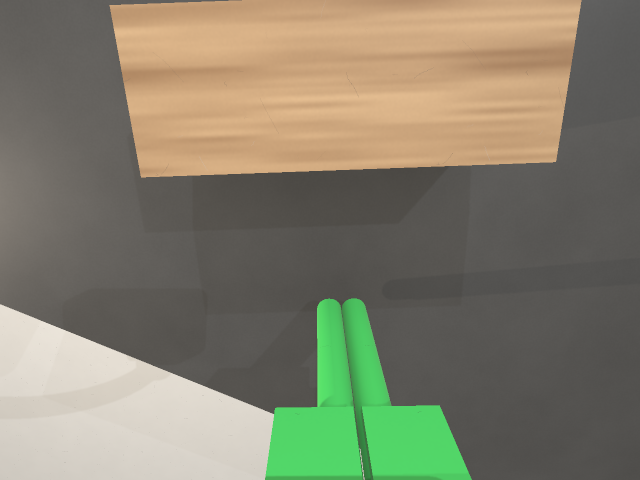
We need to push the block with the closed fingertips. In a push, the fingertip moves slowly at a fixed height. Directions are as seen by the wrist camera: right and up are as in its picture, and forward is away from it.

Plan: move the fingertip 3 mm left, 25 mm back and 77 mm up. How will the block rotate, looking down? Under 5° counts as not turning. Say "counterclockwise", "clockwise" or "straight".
straight

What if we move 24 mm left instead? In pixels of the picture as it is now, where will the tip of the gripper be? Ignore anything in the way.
[284, 308]

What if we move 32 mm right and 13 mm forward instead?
[408, 303]
